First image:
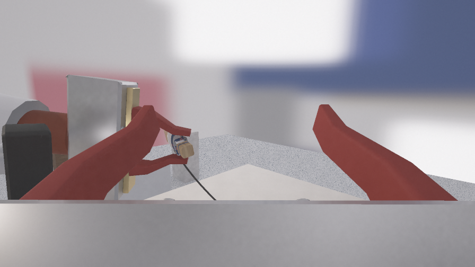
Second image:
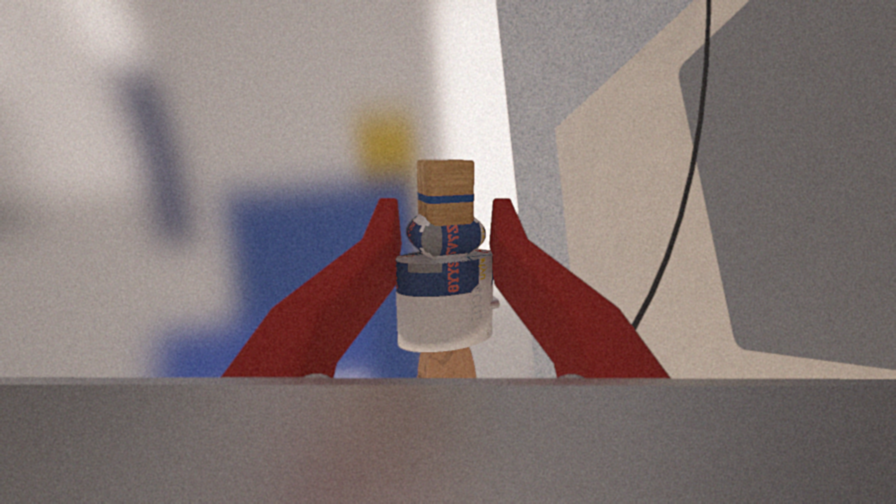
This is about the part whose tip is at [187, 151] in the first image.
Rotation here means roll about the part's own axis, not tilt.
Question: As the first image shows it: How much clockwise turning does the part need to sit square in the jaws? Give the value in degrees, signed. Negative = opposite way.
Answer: 18
